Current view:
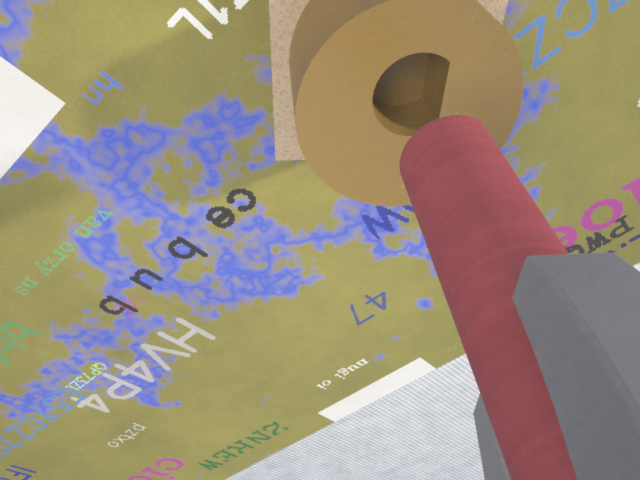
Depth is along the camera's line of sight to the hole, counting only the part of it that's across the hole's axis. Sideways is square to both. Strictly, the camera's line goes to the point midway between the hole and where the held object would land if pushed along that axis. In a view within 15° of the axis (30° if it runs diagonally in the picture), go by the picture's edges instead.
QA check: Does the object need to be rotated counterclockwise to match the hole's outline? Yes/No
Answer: No

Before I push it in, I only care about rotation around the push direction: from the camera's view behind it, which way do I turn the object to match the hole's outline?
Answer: Clockwise

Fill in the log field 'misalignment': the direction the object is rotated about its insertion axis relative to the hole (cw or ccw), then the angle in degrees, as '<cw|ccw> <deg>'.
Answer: ccw 2.7
